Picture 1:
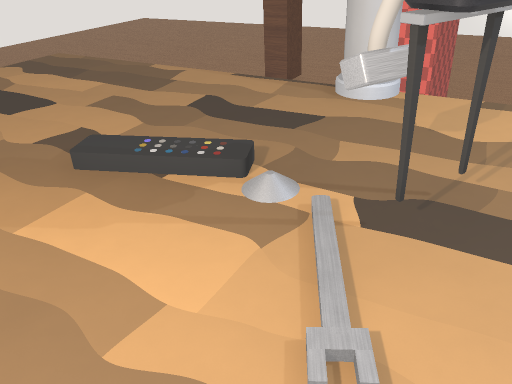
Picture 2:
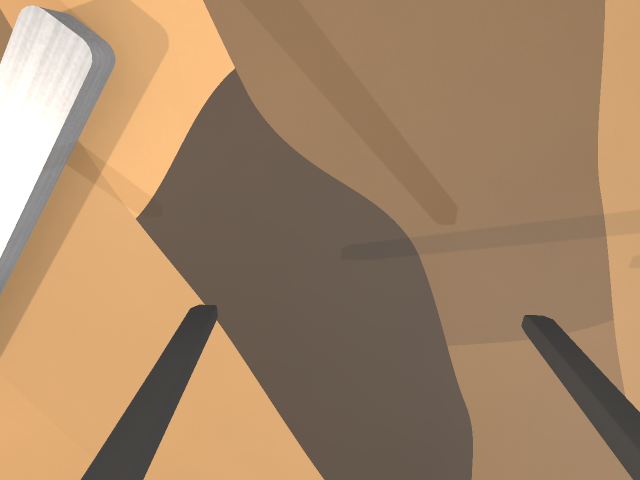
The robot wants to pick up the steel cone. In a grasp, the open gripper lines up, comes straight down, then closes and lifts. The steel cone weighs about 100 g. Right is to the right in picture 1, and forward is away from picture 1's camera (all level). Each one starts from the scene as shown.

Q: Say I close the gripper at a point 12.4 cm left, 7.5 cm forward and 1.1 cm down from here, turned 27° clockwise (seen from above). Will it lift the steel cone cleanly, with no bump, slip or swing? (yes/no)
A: no

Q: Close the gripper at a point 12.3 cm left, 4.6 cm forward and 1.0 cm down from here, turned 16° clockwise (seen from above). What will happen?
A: It slips out of the fingers as they lift.

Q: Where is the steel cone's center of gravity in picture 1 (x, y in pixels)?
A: [270, 183]

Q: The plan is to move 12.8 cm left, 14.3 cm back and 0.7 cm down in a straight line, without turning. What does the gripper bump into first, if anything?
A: Nothing
